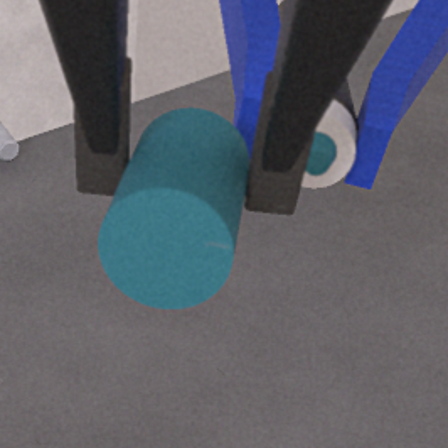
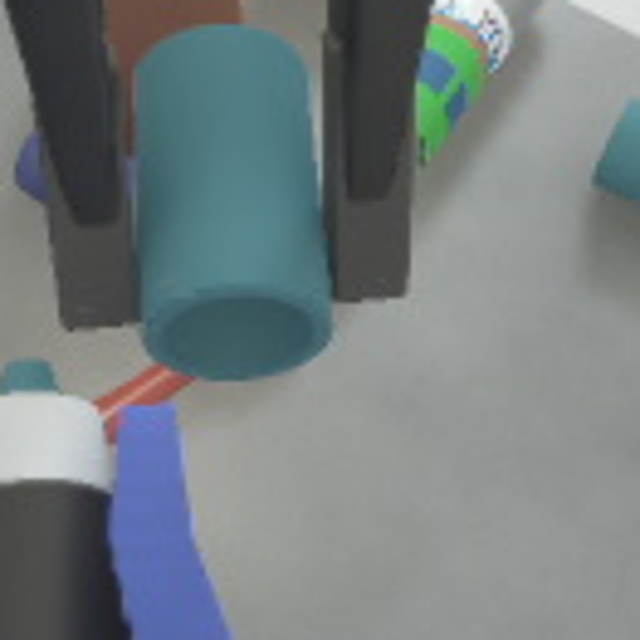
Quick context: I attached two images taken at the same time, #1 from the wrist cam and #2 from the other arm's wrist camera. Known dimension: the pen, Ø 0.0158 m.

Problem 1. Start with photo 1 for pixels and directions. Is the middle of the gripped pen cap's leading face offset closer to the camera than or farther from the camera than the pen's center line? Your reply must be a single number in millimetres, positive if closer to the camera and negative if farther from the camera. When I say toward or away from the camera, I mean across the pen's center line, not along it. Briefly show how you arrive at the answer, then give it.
Photo 1: leading end at (192, 161), pen at (316, 163)
Photo 2: leading end at (237, 337), pen at (27, 368)
Let g be the gap along the axis, d the offset away from photo 1's camera, and s the offset to the right in photo 1
s ≈ -21.8 mm
In photo 1 it looks -2.8 mm out along the axis: 0.36 g + 0.92 d + 0.16 s = -2.8
In photo 2 it looks 2.5 mm out along the axis: 0.9 g - 0.44 d = 2.5
Solving: g = 2.6 mm, d = -0.3 mm
Answer: 0.3

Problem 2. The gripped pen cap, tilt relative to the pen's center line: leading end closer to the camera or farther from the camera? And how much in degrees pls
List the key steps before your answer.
If it were straight, the gripped pen cap would be seen about 21° from end-on
It's seen about 24° from end-on
Its rear end leans 24 - 21 = 3° farther from the camera, so its leading end points closer to the camera
Answer: 3° closer

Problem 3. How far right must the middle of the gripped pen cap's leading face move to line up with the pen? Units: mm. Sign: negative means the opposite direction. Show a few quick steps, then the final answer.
Leading end at (192, 161), pen at (316, 163)
Gap along the axis ≈ 2.6 mm
Pushed straight on, it lands at (193, 156)
Its miss has a component of 123.4 px left
Scale that way ≈ 5.67 px/mm
Offset = 123.4 / 5.67 = 21.8 mm
Answer: 21.8

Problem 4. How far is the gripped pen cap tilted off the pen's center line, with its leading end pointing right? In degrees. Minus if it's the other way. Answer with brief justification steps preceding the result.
Leading end at (192, 161)
30 mm back along its center line: (168, 239)
If it were straight, that would be at (177, 231)
The difference has a component of 9.0 px left
At about 6.62 px/mm, that's 9.0 / 6.62 = 1.4 mm
Its rear end leans asin(1.4 / 30) = 3° that way, so its leading end points right
Answer: 3
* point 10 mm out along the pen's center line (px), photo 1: (318, 184)
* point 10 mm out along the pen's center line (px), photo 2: (23, 282)
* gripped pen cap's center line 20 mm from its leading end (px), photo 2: (227, 181)
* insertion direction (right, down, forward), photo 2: [0.12, 0.91, -0.40]
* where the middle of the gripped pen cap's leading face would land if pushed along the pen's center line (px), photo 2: (240, 358)
